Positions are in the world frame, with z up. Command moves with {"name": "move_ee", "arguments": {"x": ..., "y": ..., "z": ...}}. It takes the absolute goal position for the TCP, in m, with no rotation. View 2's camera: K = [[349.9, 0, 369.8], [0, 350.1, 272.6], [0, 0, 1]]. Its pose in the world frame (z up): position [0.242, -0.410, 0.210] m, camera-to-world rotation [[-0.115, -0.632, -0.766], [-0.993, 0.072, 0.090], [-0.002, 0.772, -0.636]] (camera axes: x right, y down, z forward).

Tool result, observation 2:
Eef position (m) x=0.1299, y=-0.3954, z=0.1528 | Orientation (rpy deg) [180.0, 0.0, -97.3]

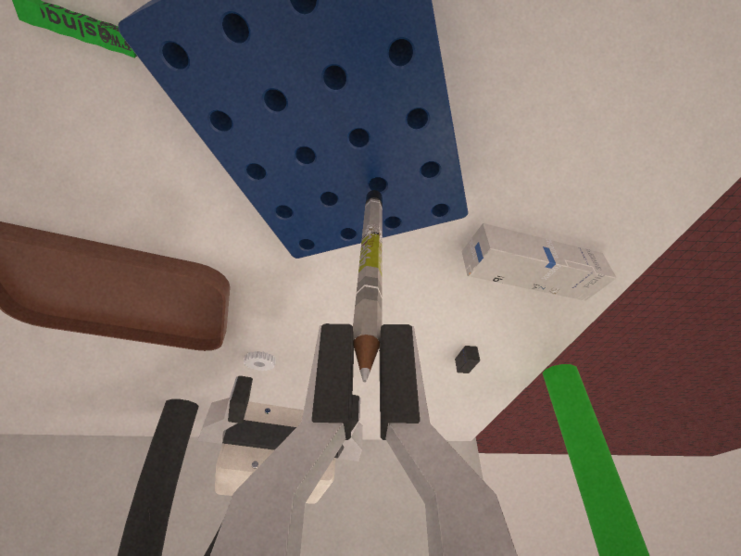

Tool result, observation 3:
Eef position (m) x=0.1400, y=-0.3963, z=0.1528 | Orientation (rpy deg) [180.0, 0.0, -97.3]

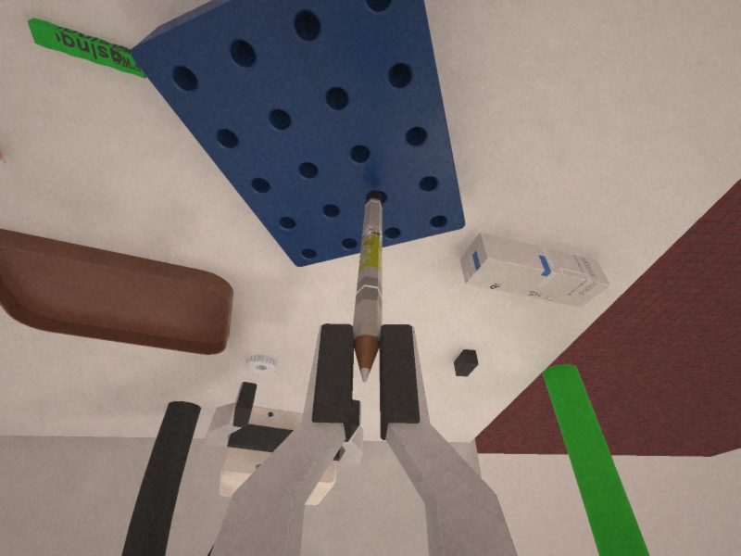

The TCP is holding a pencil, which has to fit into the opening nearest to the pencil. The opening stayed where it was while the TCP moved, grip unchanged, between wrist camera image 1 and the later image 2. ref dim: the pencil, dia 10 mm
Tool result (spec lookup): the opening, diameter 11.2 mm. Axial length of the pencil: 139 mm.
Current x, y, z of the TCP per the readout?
x=0.1400, y=-0.3963, z=0.1528
